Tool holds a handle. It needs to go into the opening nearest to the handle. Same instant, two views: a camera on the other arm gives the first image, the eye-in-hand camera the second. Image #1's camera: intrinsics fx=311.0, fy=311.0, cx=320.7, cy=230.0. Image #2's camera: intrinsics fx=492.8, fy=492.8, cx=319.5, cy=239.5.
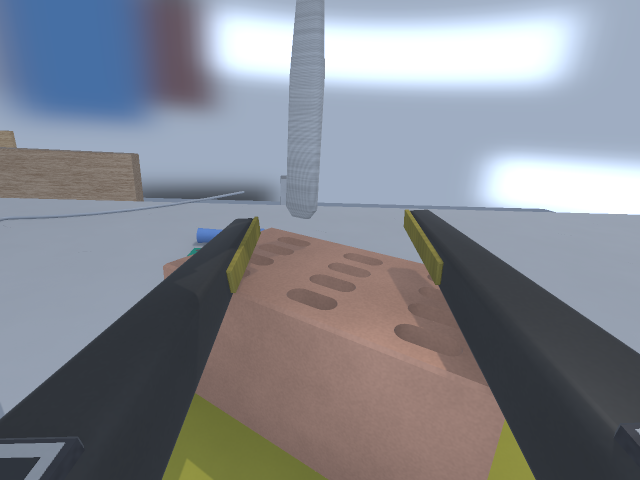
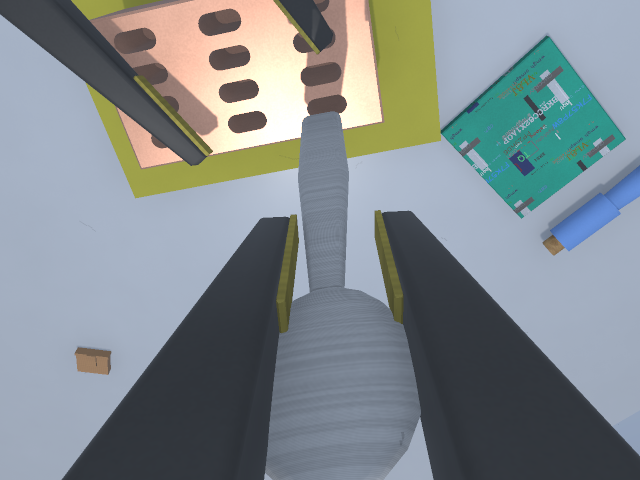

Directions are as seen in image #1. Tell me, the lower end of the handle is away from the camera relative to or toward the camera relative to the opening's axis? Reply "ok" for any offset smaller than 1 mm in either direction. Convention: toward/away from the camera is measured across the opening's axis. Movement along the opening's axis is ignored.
ok
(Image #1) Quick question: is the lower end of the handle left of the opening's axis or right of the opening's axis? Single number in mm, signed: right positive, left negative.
+2.7
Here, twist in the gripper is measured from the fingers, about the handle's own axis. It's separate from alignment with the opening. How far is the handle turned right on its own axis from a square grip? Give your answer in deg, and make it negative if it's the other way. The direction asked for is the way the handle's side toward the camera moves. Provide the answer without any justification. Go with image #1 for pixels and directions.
+7
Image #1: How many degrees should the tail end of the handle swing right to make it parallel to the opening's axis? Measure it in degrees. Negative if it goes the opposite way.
0
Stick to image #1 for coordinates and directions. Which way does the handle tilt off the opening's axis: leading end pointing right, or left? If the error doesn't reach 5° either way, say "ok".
ok
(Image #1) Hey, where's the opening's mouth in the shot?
[293, 241]
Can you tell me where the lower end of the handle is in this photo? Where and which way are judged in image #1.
[300, 216]
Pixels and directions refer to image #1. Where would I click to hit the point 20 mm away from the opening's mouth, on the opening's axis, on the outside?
[295, 196]
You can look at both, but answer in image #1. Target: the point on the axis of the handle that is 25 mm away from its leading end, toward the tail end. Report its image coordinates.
[303, 157]
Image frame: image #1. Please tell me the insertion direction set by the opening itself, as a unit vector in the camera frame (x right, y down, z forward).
[-0.06, 0.96, 0.29]
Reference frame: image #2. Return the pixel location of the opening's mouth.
[326, 106]
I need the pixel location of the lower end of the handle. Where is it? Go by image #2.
[321, 118]
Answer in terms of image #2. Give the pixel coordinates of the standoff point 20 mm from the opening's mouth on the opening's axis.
[327, 121]
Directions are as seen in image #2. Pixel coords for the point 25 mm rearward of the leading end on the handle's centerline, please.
[322, 141]
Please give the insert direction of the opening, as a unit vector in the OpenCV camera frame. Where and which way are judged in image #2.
[-0.01, -0.51, 0.86]
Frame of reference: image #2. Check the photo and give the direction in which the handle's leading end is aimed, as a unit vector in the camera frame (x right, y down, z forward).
[-0.01, -0.51, 0.86]
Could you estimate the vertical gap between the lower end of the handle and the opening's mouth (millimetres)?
11.5
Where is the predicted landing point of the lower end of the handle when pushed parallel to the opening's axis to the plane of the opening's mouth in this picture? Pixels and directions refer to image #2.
[321, 110]
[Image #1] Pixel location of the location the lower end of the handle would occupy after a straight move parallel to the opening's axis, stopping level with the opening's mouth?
[299, 242]
